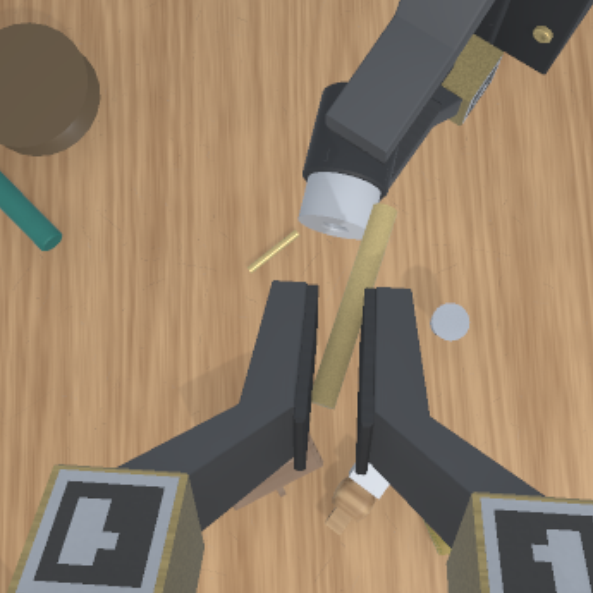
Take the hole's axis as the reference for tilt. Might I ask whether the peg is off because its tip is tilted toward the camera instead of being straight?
No
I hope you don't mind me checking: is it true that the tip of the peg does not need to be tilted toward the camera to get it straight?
No
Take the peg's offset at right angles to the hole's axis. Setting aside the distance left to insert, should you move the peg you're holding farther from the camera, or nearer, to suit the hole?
Farther
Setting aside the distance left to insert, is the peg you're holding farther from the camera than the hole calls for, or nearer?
Nearer
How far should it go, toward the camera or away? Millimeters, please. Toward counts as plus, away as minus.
-24.1 mm
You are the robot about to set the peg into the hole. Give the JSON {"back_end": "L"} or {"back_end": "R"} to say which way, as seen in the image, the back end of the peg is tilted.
{"back_end": "L"}
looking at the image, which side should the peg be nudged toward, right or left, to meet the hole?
left
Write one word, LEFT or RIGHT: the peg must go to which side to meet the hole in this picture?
LEFT
